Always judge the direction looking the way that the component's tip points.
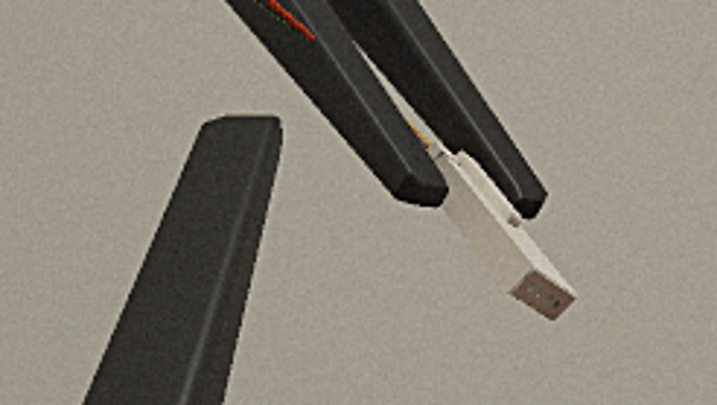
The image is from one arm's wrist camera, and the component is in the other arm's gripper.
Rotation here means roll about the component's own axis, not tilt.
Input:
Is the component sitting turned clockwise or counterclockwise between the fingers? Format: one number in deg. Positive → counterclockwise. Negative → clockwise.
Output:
20
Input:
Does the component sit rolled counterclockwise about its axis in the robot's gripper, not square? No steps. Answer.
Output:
yes
